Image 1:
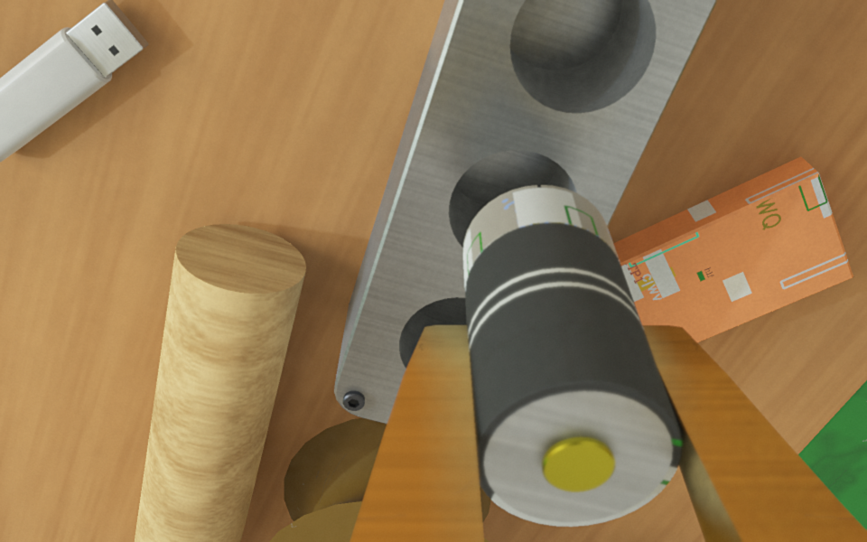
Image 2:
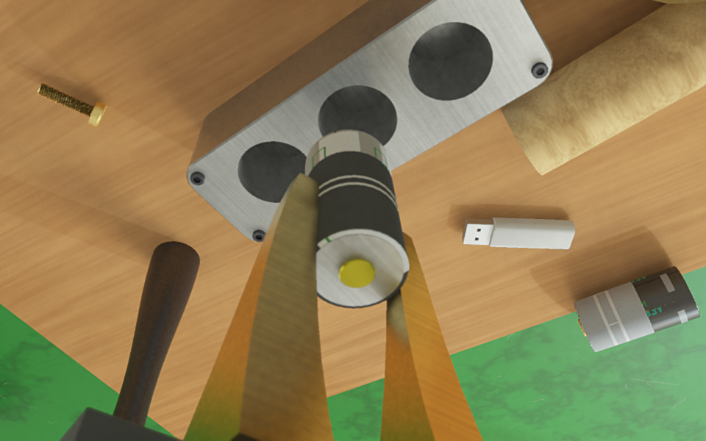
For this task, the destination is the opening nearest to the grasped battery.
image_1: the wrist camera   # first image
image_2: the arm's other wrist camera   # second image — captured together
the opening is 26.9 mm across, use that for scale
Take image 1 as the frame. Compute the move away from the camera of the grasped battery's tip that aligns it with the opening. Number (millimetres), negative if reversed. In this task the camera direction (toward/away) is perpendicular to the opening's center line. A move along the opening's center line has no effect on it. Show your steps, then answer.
Image 1: tip at [535, 249], opening at [513, 211]
Image 2: tip at [347, 166], opening at [357, 121]
Let g be the gap along the axis, d the offset away from image 1's camera, and s the offset to the right in image 1
s ≈ 2.6 mm
In image 1 it looks 7.4 mm out along the axis: 0.44 g + 0.9 d - 0.02 s = 7.4
In image 2 it looks 13.6 mm out along the axis: 0.51 g - 0.79 d - 0.36 s = 13.6
Solving: g = 23.5 mm, d = -3.2 mm
Answer: +3.2

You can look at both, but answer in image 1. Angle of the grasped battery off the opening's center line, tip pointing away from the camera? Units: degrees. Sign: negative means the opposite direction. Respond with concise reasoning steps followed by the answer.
Tip at [535, 249]
50 mm back along its center line: [577, 461]
If it were straight, that would be at [582, 442]
The difference has a component of 17.9 px further from the camera
At about 5.99 px/mm, that's 17.9 / 5.99 = 3.0 mm
Its rear end leans asin(3.0 / 50) = 3° that way, so its tip points nearer to the camera
Answer: -3
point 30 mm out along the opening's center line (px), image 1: [528, 286]
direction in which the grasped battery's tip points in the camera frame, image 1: [0.01, -0.55, 0.83]
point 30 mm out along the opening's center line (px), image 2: [359, 172]
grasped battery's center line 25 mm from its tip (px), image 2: [351, 213]
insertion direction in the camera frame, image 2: [-0.01, -0.63, 0.78]
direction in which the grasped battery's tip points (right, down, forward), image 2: [-0.06, -0.59, 0.80]
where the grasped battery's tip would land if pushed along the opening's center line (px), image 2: [346, 126]
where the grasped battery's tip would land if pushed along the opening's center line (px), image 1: [522, 194]

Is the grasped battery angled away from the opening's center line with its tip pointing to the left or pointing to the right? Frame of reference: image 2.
left

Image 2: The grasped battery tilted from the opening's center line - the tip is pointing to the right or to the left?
left

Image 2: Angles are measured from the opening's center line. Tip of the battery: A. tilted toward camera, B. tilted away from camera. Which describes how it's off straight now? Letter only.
B
